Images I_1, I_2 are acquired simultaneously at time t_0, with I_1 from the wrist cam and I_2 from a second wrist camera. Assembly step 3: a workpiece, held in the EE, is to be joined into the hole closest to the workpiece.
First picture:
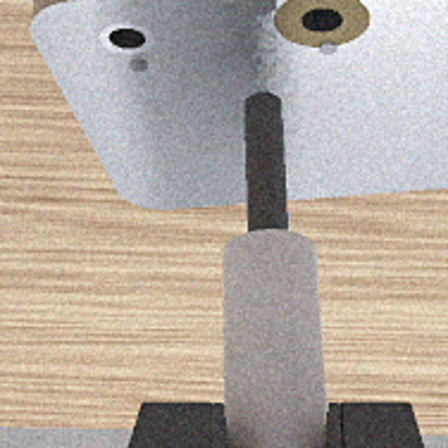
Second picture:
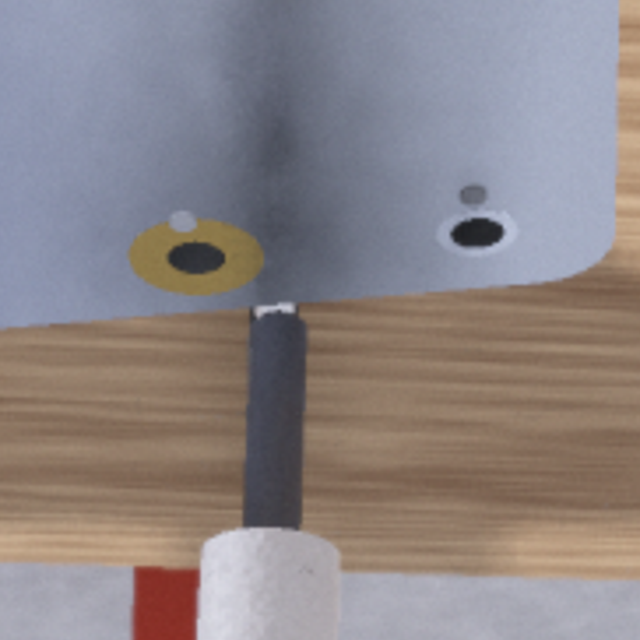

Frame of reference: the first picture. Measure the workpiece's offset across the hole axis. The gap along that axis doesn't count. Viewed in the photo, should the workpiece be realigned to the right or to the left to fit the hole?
Right
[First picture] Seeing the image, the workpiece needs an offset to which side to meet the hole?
The right
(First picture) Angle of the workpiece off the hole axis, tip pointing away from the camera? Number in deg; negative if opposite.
2.7
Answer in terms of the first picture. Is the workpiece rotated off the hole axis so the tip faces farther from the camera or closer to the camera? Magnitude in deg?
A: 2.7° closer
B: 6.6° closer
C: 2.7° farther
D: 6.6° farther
C
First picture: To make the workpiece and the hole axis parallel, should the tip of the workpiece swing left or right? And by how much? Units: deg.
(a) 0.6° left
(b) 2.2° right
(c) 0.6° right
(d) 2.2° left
b
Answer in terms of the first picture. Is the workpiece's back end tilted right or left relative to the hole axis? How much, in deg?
2.2° right
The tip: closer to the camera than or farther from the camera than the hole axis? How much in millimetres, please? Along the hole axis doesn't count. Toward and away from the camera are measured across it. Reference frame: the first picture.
3.3 mm farther
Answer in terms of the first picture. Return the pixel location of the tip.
(262, 99)
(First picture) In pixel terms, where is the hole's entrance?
(322, 20)
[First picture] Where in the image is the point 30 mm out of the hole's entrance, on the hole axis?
(328, 283)
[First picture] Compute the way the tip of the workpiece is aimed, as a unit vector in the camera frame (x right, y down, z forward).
[-0.04, -0.81, 0.58]
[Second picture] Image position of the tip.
(279, 319)
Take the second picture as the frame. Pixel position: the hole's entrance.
(196, 257)
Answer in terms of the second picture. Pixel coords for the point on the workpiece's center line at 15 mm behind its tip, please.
(272, 513)
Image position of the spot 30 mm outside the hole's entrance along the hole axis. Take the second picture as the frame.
(187, 630)
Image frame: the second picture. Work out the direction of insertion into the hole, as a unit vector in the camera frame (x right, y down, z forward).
[0.00, -0.86, 0.51]
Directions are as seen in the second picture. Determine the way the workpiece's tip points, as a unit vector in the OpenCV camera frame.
[0.04, -0.88, 0.47]
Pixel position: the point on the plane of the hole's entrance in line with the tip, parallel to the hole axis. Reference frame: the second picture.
(279, 231)
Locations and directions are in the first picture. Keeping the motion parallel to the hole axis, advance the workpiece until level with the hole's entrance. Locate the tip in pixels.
(263, 38)
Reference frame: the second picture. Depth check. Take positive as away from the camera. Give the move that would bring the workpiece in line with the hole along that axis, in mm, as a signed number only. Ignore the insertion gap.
+3.5
